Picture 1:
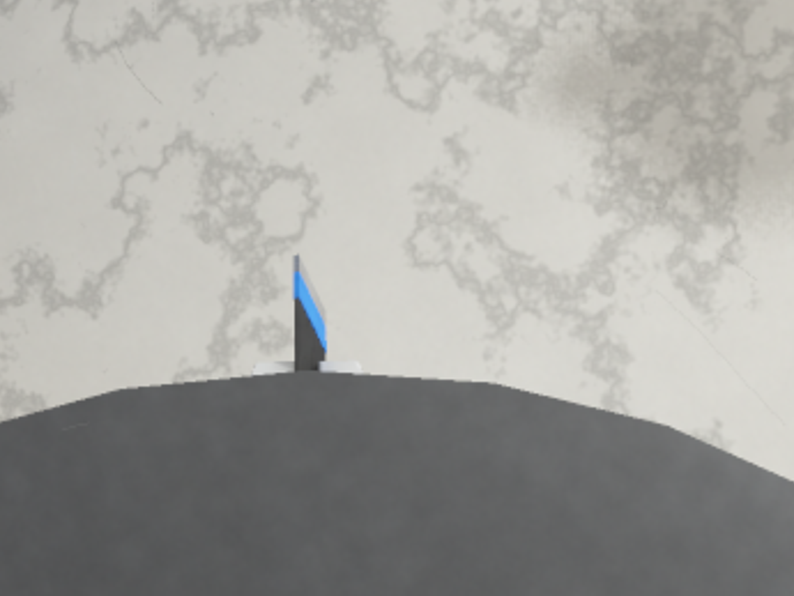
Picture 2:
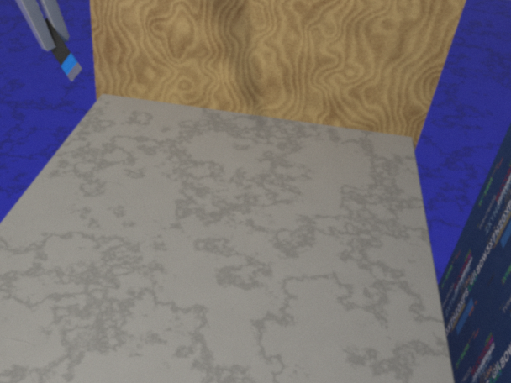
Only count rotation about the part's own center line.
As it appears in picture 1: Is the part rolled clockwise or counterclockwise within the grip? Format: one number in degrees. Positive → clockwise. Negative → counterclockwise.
-19
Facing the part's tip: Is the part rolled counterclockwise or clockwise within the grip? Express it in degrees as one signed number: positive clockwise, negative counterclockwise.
19
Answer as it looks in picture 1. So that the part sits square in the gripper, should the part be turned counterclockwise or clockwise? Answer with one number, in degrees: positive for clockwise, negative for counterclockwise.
19
